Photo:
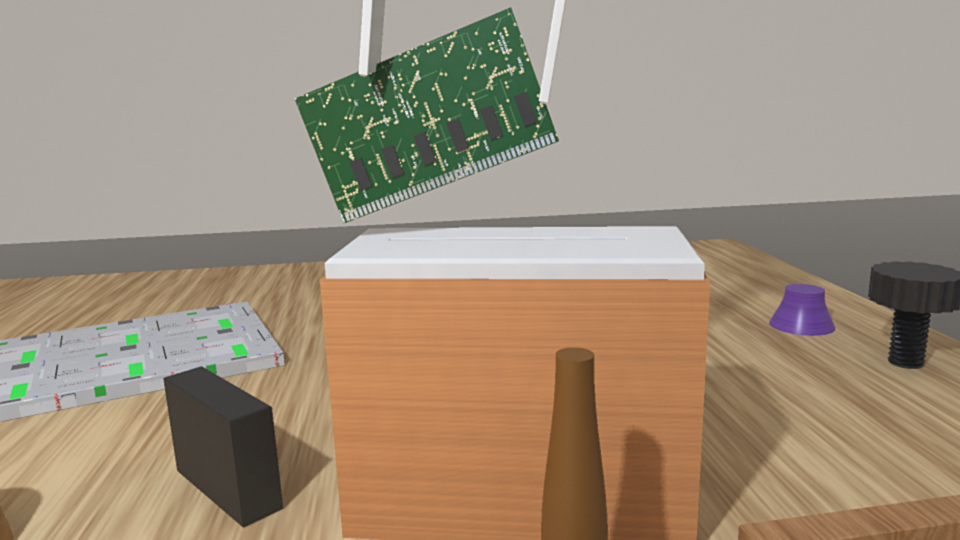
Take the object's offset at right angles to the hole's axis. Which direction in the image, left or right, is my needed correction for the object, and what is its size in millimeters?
Right, 22 mm

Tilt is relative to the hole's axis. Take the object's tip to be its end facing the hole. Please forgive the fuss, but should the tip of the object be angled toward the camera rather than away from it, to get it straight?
No

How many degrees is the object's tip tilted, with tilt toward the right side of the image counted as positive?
19°

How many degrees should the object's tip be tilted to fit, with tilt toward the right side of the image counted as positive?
-19°

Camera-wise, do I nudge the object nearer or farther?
nearer
